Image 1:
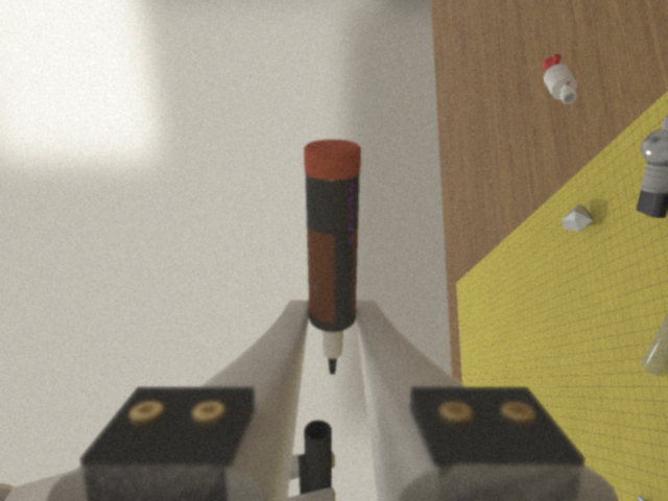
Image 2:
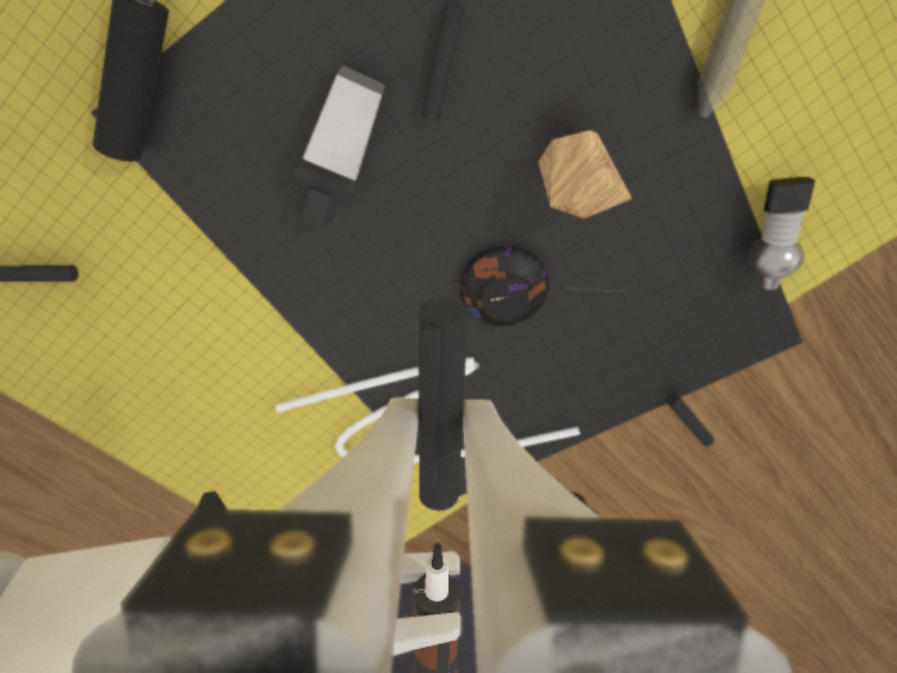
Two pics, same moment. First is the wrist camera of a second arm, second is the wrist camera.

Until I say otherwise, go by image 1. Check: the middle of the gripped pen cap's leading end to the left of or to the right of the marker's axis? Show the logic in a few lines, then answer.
Leading end at (317, 430), marker at (332, 372)
Gap along the axis ≈ 26.3 mm
Pushed straight on, it lands at (316, 372)
Its miss has a component of 15.7 px to the left
Scale that way ≈ 3.11 px/mm
Offset = 15.7 / 3.11 = 5.0 mm
Answer: Left
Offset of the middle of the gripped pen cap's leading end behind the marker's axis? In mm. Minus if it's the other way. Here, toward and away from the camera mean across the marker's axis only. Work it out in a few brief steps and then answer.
Image 1: leading end at (317, 430), marker at (332, 372)
Image 2: leading end at (438, 495), marker at (437, 545)
Let g be the gap along the axis, d the offset away from image 1's camera, and s the offset to the right in image 1
s ≈ -5.0 mm
In image 1 it looks 19.5 mm out along the axis: 0.74 g - 0.67 d - 0.01 s = 19.5
In image 2 it looks 0.0 mm across the axis (right is positive): 1.0 d + 0.03 s = 0.0
Solving: g = 26.4 mm, d = 0.2 mm
Answer: 0.2
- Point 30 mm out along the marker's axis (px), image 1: (332, 437)
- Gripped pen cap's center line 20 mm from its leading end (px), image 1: (318, 468)
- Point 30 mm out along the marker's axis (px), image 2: (439, 470)
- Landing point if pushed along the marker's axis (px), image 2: (437, 561)
